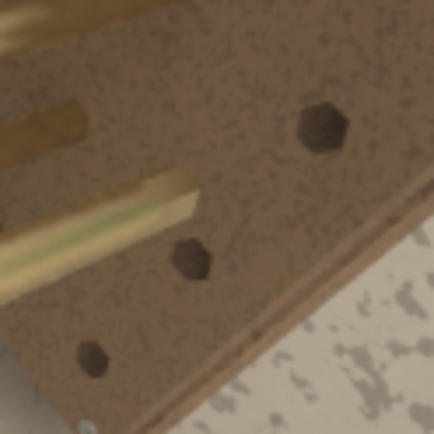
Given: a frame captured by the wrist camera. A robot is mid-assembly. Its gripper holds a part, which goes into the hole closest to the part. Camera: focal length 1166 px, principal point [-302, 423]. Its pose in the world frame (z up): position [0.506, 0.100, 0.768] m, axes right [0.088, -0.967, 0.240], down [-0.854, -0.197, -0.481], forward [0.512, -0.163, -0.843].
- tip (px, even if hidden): [176, 191]
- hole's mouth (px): [321, 129]
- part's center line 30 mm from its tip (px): [37, 253]
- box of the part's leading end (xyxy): [155, 168, 197, 213]
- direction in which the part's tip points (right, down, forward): [0.82, -0.37, 0.45]
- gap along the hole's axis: 38.0 mm
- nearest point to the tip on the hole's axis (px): [173, 195]
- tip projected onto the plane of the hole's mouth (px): [325, 125]

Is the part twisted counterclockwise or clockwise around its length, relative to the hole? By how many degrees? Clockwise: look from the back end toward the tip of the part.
clockwise, 5 degrees

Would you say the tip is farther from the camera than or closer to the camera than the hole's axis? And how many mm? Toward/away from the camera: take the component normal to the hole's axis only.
closer, 0.8 mm

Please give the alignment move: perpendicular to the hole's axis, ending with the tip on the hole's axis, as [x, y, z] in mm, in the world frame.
[-0.1, 0.0, -0.9]

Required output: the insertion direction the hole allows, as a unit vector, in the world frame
[0.62, -0.79, 0.00]
